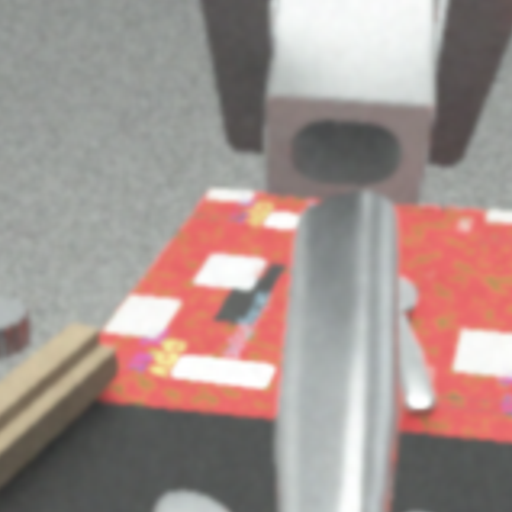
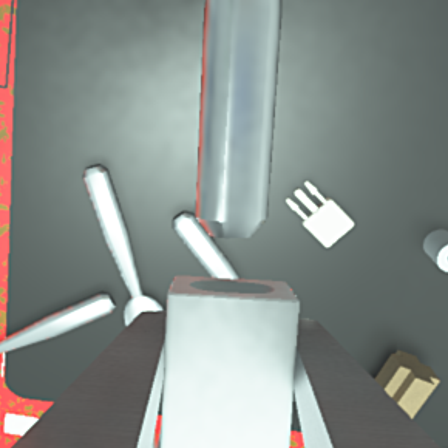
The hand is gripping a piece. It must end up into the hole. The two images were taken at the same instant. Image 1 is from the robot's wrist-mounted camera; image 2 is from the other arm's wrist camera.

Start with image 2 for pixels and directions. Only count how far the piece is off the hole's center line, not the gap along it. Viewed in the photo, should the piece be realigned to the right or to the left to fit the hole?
Right
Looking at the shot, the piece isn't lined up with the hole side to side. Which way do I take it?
Right
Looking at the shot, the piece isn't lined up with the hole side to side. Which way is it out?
Left
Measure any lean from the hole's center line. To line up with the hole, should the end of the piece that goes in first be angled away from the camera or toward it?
toward
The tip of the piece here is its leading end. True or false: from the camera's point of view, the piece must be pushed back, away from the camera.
False
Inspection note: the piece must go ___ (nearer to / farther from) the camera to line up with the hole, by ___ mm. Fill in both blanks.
Nearer to, 2.1 mm
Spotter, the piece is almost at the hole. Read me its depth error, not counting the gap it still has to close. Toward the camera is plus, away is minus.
-2.1 mm
